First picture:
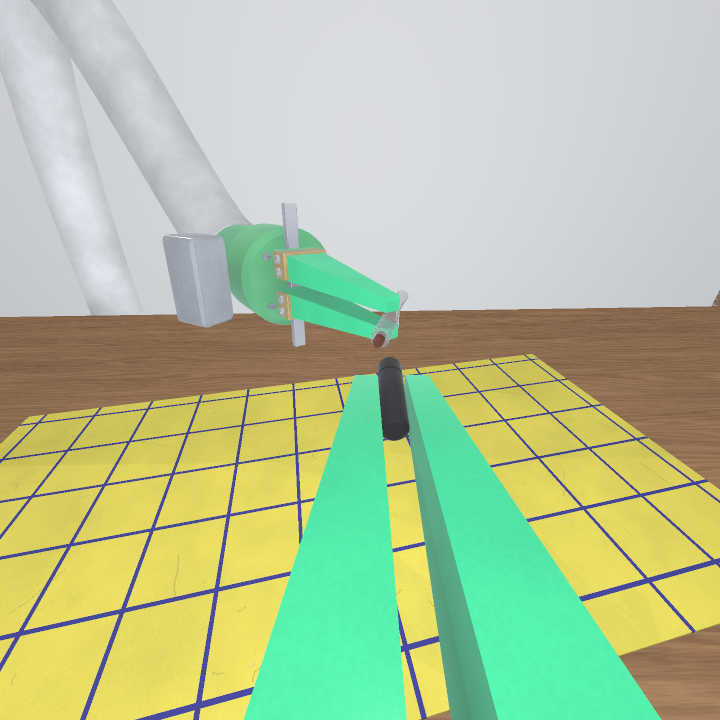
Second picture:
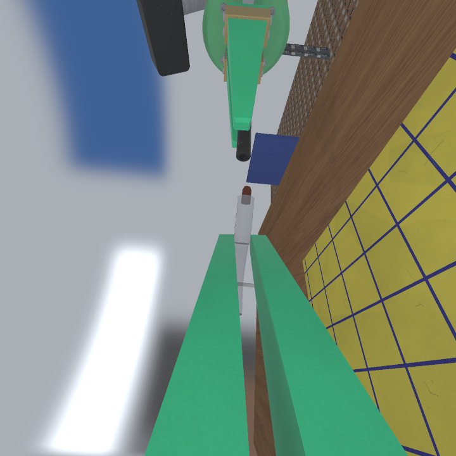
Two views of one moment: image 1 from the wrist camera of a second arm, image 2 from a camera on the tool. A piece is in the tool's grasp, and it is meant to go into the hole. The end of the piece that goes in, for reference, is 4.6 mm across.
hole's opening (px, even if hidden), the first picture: (389, 366)
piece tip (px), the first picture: (376, 344)
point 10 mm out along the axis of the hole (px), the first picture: (388, 353)
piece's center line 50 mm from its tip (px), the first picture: (399, 302)
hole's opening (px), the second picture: (243, 157)
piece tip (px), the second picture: (247, 187)
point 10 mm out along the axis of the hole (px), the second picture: (242, 171)
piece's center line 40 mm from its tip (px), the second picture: (239, 268)
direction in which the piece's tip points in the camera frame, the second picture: [0.11, -0.98, 0.17]
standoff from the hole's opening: 22.5 mm
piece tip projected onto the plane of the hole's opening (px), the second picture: (248, 151)
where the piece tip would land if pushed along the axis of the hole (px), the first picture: (376, 372)

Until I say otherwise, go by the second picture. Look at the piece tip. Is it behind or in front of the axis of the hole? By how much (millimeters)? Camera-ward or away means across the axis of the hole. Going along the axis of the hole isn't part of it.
in front, 4.2 mm

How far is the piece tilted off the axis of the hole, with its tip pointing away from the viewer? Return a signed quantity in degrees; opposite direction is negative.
-14

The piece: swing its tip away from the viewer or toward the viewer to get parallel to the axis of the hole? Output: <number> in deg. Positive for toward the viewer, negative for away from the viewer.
-14

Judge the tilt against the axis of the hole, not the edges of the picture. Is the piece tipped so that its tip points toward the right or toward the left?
Its tip points toward the right.

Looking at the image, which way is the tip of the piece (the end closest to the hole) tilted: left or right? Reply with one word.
right

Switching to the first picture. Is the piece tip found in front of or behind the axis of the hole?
behind
